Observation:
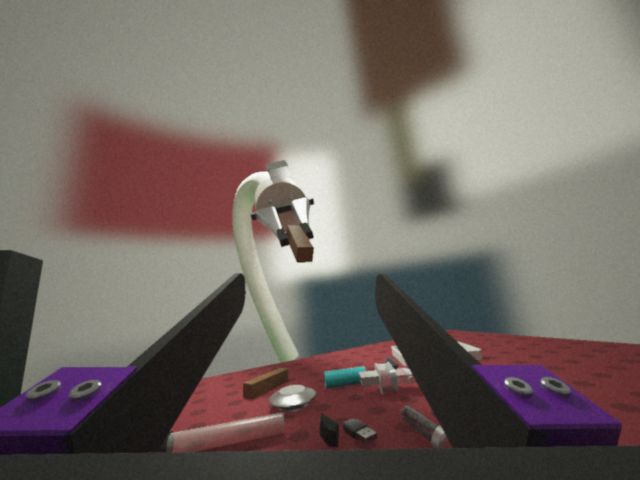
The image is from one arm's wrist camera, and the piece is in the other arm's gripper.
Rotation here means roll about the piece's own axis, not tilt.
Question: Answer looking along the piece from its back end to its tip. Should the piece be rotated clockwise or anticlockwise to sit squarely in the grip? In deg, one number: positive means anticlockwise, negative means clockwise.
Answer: -17
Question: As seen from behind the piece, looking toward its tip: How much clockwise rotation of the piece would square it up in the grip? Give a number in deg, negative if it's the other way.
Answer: 17
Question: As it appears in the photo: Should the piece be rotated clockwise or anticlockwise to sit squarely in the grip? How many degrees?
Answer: anticlockwise, 17°
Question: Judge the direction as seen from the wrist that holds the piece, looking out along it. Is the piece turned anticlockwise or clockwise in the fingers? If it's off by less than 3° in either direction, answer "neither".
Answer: anticlockwise
